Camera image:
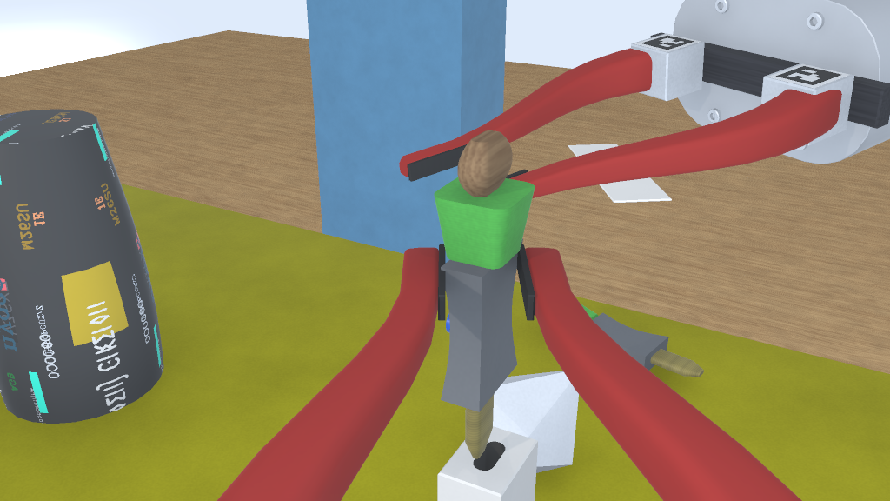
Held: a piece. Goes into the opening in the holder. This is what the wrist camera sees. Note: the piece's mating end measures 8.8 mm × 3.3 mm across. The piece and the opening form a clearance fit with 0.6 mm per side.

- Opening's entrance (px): (489, 455)
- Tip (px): (478, 453)
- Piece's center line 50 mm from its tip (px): (484, 231)
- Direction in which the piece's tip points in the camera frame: [0.00, 0.91, 0.42]
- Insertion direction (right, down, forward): [0.00, 0.91, 0.42]
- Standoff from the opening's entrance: 2 mm
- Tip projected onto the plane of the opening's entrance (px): (478, 462)
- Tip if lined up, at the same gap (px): (489, 446)
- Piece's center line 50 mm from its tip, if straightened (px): (483, 230)
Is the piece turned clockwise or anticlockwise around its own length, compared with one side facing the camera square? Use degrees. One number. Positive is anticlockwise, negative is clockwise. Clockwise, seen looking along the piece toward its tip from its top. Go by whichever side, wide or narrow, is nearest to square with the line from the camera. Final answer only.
-24.6
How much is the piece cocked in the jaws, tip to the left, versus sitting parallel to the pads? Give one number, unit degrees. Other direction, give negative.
0.1
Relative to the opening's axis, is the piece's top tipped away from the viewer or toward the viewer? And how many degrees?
Toward, 0.1 degrees
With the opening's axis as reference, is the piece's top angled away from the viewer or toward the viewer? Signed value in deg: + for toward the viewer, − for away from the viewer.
0.1
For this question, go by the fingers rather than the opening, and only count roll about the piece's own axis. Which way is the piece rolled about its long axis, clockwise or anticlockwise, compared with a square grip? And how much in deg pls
Clockwise, 27.7 degrees
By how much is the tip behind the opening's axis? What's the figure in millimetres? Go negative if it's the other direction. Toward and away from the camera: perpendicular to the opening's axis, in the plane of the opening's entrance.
-2
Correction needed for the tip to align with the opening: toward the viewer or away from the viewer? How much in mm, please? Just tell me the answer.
Away, 2 mm
